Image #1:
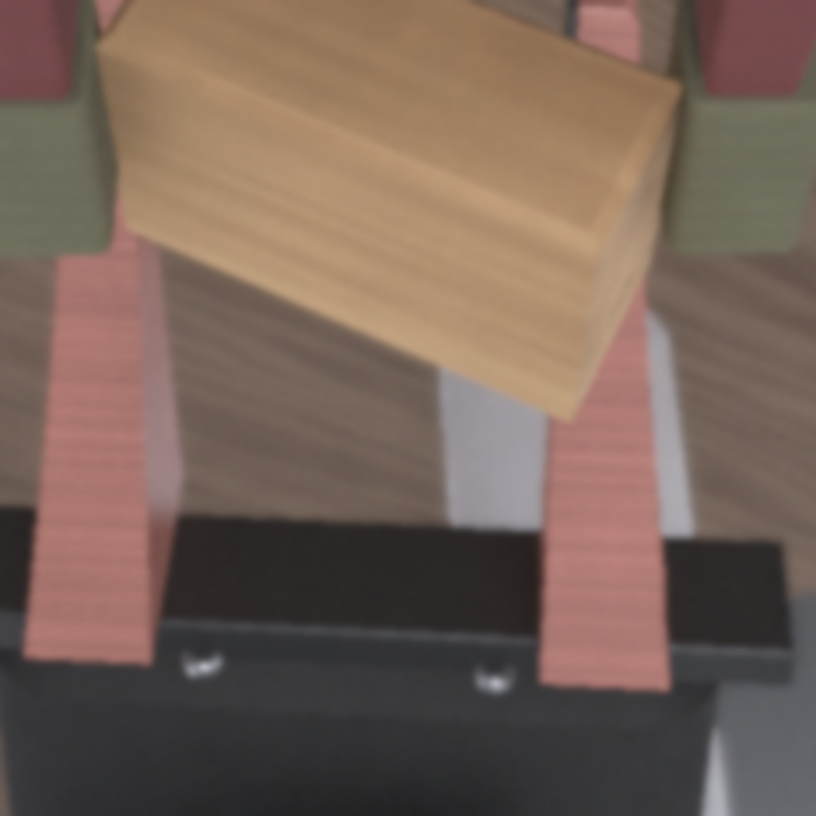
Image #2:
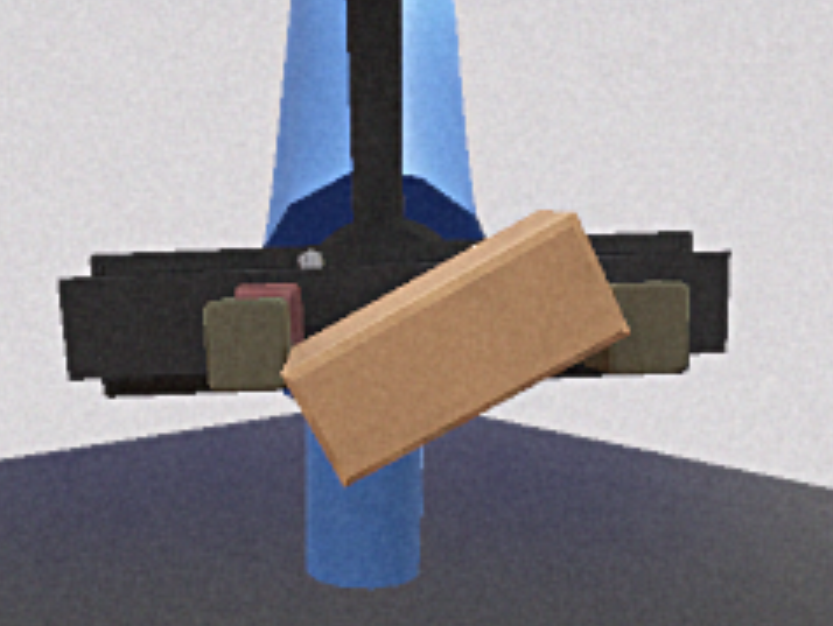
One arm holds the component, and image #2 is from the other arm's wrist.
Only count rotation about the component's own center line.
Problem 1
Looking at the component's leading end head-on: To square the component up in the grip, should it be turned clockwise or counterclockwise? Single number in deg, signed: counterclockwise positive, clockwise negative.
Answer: -26

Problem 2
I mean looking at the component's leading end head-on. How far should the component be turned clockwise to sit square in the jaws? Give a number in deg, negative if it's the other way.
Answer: 26

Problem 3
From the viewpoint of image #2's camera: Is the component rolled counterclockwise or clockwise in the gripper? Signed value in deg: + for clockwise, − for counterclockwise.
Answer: -26

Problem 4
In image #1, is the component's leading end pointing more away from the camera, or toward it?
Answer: away
